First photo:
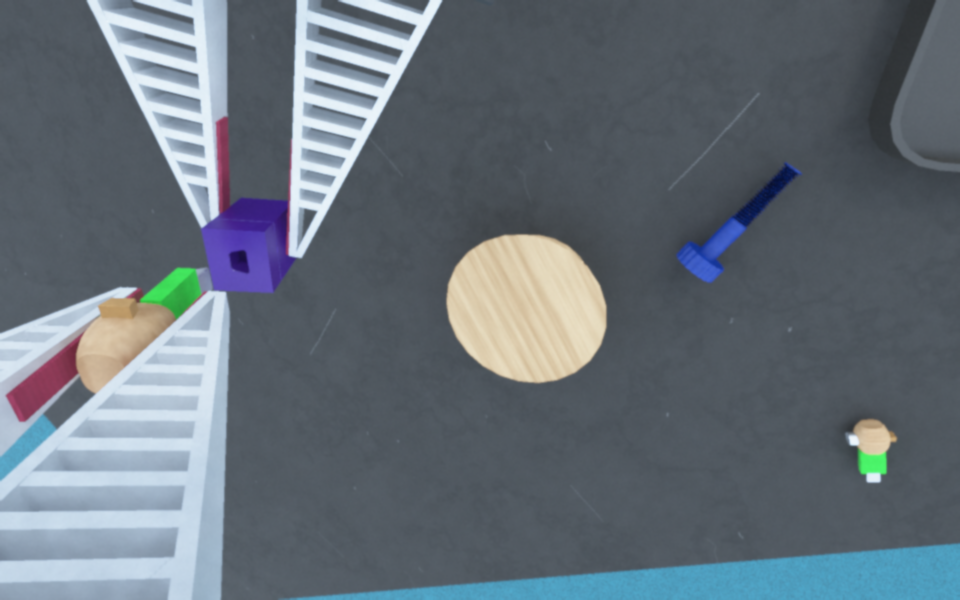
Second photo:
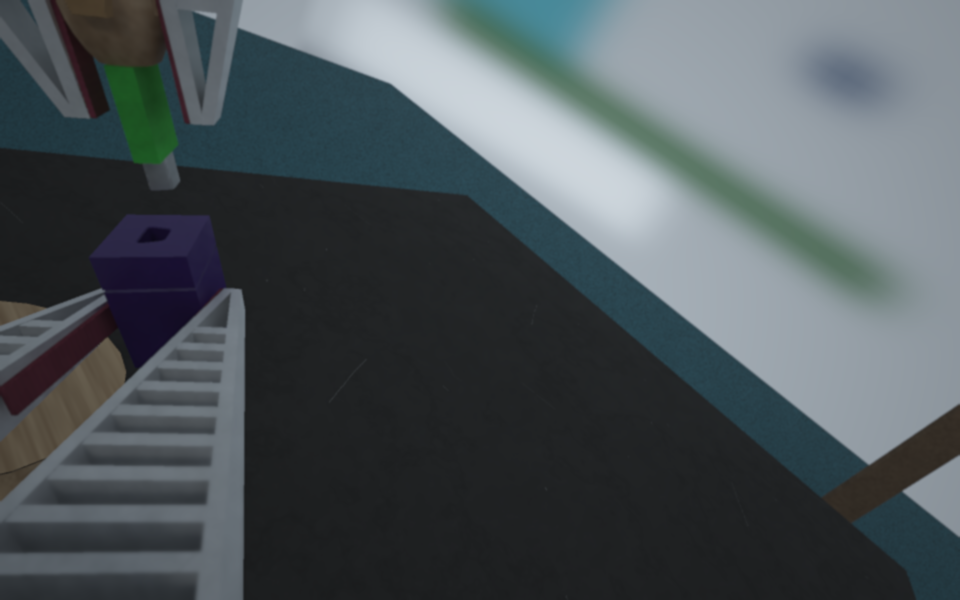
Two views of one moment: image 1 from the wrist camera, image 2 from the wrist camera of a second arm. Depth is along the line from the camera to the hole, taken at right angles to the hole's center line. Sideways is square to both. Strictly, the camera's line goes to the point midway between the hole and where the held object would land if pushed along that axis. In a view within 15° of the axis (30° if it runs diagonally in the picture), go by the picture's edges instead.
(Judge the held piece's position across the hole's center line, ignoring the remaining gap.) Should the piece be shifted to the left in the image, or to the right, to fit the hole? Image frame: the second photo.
It should be shifted to the left.

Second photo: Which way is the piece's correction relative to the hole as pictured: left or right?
Left
